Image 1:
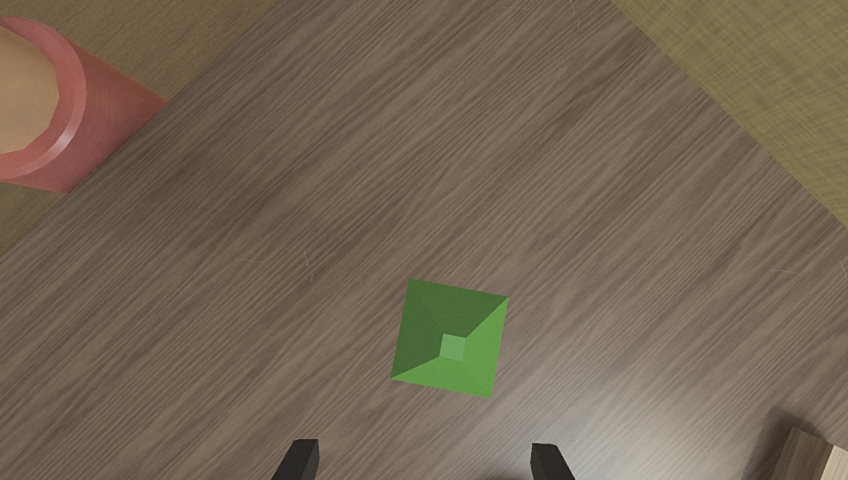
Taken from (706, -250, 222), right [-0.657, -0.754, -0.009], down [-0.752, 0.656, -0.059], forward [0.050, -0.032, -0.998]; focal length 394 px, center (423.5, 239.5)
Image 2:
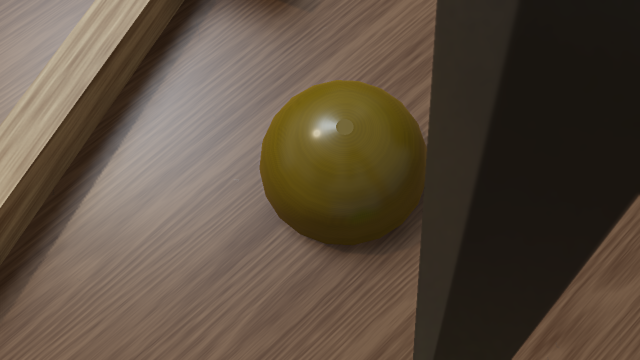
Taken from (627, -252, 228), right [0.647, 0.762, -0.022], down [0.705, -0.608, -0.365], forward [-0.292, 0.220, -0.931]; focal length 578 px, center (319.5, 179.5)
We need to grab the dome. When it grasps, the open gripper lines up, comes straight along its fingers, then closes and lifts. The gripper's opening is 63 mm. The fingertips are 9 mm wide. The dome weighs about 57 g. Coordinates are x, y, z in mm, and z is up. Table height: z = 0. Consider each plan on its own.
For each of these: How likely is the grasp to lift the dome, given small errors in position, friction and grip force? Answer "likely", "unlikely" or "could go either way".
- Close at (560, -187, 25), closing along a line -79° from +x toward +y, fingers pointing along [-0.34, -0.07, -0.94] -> unlikely
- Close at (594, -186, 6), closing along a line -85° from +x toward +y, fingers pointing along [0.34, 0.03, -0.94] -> unlikely
